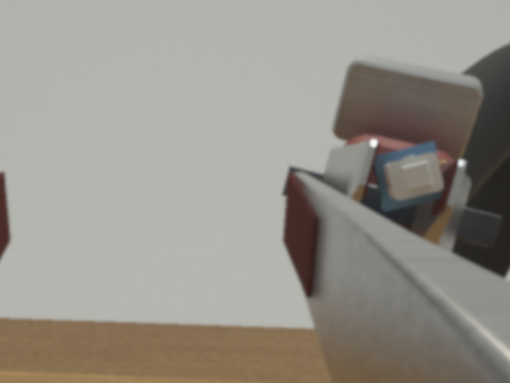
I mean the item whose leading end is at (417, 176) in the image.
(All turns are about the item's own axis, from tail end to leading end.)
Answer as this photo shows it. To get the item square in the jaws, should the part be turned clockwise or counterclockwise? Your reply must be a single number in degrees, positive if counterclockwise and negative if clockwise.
-28
